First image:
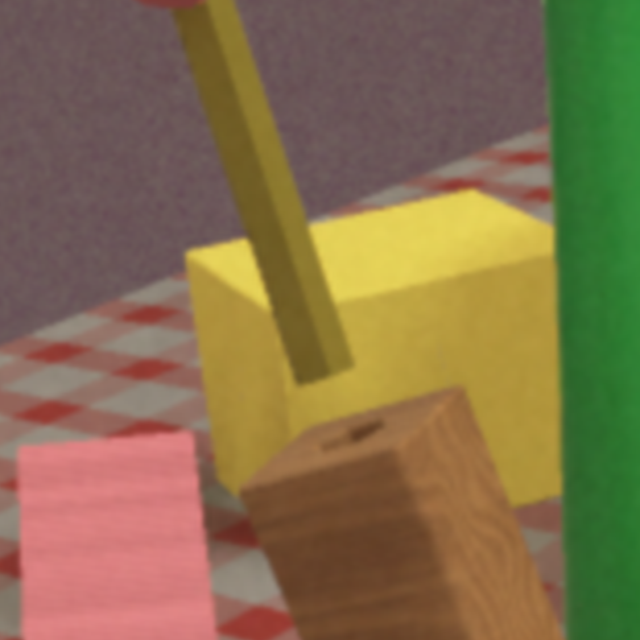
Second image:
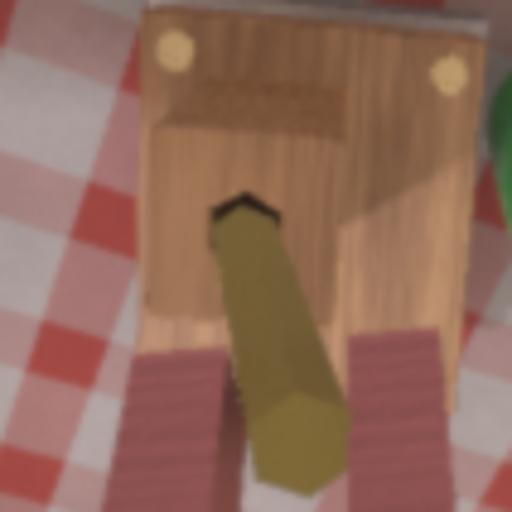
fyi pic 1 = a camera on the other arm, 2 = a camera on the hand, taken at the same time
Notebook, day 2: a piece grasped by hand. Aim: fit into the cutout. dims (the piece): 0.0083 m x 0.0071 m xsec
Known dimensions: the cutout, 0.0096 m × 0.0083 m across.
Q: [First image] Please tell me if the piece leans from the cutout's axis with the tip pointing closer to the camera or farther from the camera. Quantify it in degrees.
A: Closer, 7.1 degrees

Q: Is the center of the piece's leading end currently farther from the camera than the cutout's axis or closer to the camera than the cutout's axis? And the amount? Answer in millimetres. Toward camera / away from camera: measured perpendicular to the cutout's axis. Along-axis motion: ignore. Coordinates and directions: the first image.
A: Farther, 0.9 mm

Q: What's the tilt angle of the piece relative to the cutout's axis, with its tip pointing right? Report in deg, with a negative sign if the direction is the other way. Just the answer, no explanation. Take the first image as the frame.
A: -3.8
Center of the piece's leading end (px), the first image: (325, 376)
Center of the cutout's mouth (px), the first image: (350, 435)
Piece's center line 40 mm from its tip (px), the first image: (222, 67)
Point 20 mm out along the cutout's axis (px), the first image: (290, 288)
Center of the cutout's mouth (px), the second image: (244, 229)
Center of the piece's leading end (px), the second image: (245, 240)
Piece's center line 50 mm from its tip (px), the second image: (284, 381)
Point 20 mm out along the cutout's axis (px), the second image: (229, 270)
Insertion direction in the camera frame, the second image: [-0.14, -0.29, 0.95]
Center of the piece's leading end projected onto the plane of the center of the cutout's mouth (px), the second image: (250, 226)
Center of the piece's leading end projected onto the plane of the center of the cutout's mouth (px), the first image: (349, 434)

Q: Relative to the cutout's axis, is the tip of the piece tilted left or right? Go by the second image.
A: Left

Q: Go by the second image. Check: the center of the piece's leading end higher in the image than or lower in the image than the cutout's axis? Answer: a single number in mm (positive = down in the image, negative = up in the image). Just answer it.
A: -0.4

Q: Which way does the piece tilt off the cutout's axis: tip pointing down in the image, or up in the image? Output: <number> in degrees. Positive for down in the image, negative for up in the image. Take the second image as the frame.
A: -0.6

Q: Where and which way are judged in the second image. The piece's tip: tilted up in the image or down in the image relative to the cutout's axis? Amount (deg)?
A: Up, 0.6 degrees
